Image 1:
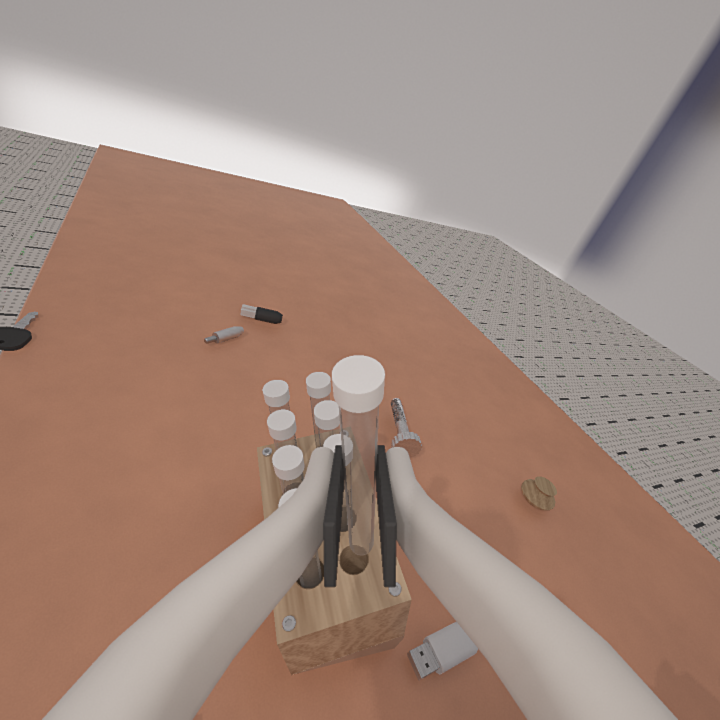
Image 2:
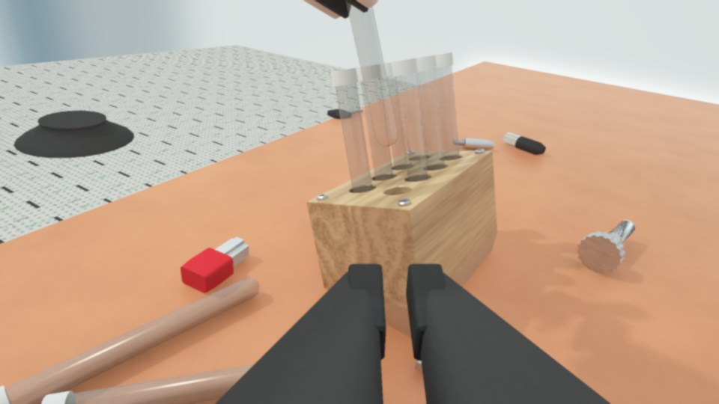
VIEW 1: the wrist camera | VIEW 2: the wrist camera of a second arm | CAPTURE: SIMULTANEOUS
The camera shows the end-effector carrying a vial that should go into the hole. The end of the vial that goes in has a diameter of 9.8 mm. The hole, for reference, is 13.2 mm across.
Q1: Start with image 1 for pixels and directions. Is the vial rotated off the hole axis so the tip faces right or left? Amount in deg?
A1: 0 deg

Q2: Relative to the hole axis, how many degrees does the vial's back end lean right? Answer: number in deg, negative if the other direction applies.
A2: 0

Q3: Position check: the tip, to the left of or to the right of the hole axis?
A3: Right

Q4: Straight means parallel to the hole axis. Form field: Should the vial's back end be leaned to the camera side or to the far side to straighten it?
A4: The back end should be leaned 5° to the far side.

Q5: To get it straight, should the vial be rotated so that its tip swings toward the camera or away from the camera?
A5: Toward the camera

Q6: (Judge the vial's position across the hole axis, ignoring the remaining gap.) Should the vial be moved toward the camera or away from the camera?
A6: away from the camera

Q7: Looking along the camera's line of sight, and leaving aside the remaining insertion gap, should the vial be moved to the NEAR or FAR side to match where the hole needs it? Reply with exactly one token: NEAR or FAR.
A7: FAR
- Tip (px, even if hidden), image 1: x=361, y=546
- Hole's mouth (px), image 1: x=353, y=558
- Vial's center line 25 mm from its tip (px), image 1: x=361, y=520
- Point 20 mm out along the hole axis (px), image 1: x=353, y=537
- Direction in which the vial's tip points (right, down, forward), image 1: [0.01, 0.71, 0.70]
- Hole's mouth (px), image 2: x=397, y=190
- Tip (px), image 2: x=388, y=145
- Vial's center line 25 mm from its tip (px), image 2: x=376, y=87
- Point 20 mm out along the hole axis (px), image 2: x=391, y=148
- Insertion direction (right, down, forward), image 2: [0.15, 0.94, 0.30]
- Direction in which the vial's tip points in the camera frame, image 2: [0.22, 0.91, 0.34]
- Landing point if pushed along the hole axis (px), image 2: x=395, y=194
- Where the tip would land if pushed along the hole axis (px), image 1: x=361, y=569
